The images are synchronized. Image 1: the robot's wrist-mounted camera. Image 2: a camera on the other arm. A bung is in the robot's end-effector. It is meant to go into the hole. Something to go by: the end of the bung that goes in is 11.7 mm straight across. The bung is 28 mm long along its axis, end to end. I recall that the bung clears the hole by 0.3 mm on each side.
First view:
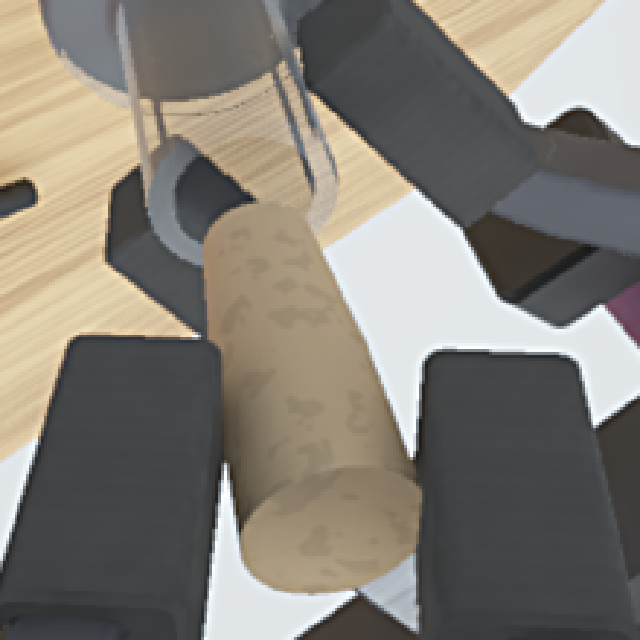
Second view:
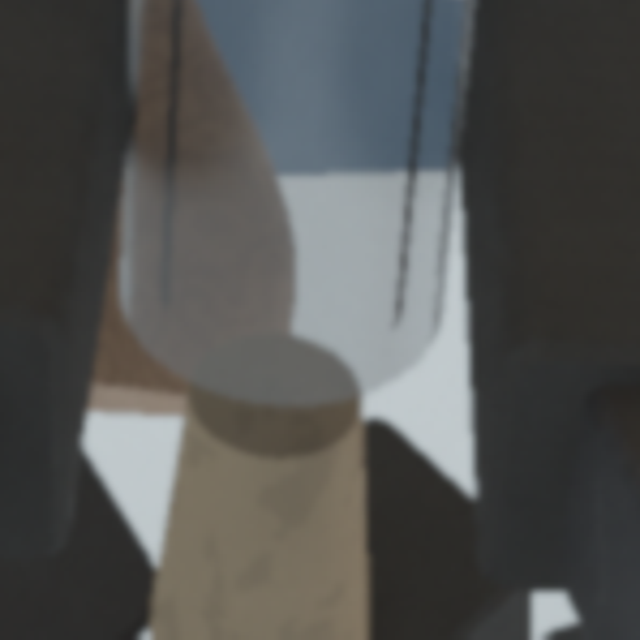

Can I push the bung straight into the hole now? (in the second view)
Yes. It's lined up and straight, so slide it straight in.
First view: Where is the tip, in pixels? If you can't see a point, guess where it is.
[258, 246]
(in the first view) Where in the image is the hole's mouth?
[244, 196]
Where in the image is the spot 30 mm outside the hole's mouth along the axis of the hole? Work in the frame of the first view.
[319, 473]
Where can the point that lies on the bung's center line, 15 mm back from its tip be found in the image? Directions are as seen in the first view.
[294, 380]
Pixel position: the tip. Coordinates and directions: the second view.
[275, 393]
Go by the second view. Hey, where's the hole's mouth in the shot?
[282, 289]
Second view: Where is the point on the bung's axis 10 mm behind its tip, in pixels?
[264, 543]
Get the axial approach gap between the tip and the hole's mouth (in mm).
6.6
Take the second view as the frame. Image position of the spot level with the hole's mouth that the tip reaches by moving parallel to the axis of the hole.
[282, 289]
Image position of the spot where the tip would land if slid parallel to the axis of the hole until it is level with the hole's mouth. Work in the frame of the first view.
[244, 196]
